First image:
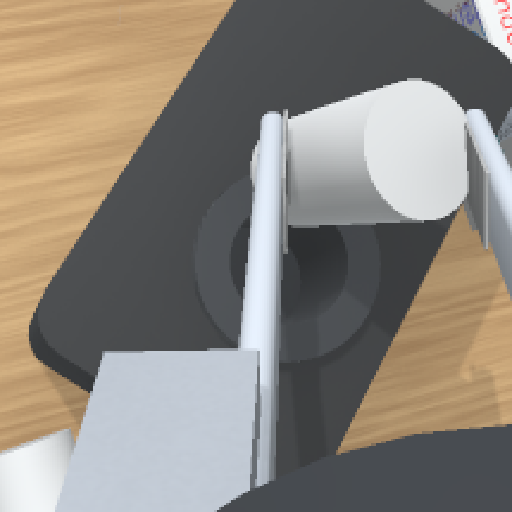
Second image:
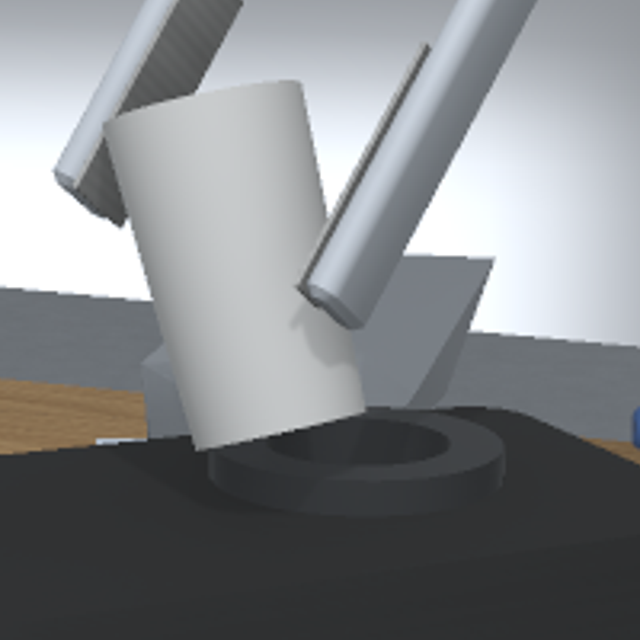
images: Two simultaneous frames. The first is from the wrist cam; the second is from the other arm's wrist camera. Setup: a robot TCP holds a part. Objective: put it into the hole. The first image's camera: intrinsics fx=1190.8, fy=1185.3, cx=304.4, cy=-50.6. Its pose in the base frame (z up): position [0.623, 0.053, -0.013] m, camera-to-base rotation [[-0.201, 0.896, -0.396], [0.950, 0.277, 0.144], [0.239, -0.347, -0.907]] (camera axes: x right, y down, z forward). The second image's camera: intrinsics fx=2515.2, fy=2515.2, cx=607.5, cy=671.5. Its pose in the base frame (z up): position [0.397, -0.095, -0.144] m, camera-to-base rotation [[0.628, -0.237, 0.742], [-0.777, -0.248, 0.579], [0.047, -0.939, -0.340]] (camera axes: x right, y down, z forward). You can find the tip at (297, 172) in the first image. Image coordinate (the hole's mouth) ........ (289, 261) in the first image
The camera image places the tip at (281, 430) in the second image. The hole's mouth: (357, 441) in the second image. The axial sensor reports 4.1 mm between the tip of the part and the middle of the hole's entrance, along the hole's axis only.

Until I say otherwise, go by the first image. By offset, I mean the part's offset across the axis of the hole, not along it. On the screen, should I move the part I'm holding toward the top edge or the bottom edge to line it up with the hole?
bottom

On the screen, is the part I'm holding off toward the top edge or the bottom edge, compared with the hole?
top

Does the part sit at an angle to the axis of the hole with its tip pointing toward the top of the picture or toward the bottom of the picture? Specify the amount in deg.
3 degrees up

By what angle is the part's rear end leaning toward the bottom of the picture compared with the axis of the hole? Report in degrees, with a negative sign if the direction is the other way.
+3

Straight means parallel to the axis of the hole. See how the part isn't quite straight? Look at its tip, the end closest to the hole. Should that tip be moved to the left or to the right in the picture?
Right
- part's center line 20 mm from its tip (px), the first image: (365, 159)
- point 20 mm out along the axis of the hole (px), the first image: (318, 247)
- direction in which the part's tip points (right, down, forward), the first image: [-0.54, 0.25, 0.80]
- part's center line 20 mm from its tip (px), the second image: (235, 242)
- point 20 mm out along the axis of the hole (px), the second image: (360, 261)
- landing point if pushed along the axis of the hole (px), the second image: (281, 468)
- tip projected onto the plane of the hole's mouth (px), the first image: (291, 176)
